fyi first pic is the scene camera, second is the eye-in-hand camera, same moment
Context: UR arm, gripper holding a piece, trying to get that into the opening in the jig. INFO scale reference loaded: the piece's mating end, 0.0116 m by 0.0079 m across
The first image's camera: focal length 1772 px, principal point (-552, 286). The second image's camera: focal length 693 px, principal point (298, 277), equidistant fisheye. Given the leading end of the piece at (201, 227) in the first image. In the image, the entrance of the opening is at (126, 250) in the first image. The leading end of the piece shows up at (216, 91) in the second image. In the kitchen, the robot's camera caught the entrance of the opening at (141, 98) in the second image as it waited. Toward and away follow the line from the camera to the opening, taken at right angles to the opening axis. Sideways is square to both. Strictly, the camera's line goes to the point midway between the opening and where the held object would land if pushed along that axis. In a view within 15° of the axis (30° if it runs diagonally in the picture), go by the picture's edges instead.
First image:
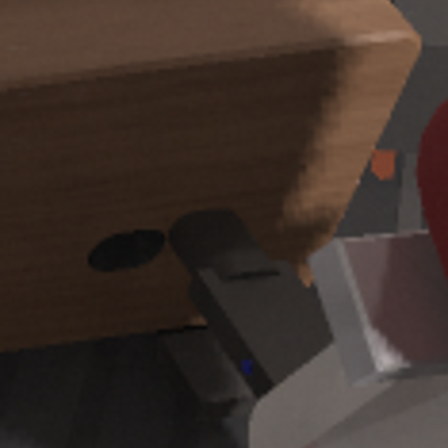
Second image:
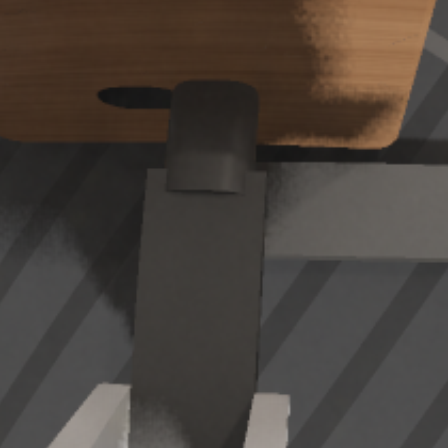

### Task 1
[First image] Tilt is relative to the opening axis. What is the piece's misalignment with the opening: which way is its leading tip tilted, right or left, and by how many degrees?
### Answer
Left, 2 degrees

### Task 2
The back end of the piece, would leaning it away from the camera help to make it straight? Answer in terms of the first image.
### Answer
Yes

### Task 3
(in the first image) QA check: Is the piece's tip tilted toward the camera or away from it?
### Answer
The tip is tilted 2° away from the camera.
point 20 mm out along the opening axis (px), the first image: (181, 343)
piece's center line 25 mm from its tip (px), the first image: (279, 338)
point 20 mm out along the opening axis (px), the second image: (126, 240)
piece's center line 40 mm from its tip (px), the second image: (194, 403)
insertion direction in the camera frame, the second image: [0.06, -0.99, 0.10]
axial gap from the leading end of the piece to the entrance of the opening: 0.3 mm
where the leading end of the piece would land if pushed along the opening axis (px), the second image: (216, 89)
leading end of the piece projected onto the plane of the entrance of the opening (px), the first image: (200, 225)
